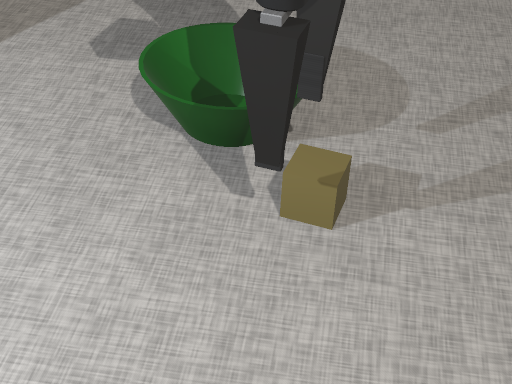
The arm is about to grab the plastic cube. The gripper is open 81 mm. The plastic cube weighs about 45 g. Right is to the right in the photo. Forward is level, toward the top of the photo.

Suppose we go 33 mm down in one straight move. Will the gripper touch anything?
No
